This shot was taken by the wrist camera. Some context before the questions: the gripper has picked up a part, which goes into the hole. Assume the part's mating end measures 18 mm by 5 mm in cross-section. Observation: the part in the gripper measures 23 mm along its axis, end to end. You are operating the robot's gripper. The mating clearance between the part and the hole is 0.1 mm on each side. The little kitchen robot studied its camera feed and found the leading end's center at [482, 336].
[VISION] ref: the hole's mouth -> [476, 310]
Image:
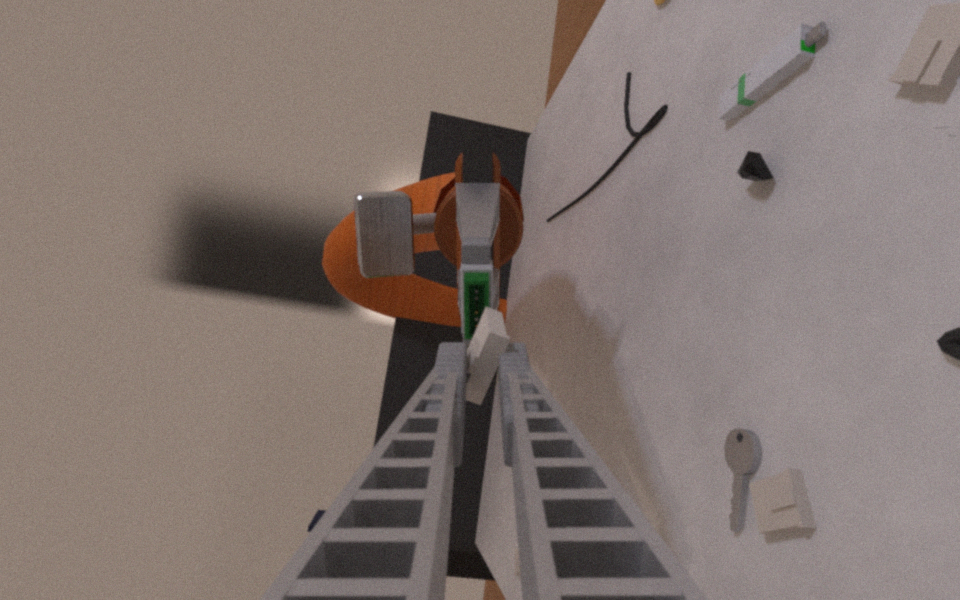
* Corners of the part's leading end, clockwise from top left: [485, 306], [501, 312], [478, 365], [463, 359]
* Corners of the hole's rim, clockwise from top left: [468, 284], [484, 284], [484, 335], [469, 335]
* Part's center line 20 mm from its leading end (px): [484, 365]
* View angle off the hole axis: 18°
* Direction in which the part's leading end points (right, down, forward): [-0.03, -0.30, 0.95]
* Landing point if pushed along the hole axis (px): [482, 309]
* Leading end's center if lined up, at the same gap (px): [475, 336]
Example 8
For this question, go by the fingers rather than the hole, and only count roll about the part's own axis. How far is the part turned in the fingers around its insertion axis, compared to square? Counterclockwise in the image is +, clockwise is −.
-22°
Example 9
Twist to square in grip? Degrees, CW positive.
-22°
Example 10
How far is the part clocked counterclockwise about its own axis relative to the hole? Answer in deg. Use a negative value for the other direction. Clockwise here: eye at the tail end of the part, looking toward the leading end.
-22
